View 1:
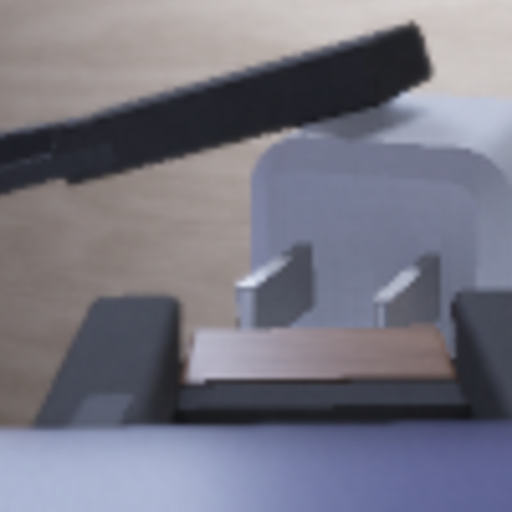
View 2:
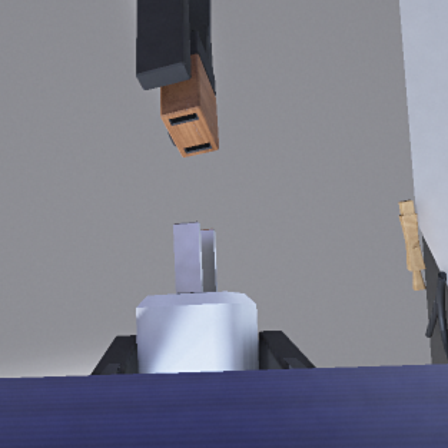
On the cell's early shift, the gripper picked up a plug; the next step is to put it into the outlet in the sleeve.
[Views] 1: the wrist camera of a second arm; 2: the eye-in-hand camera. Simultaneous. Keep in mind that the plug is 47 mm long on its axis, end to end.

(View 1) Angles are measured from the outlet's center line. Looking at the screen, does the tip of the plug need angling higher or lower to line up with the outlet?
Higher

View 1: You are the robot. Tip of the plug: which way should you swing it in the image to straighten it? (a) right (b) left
a
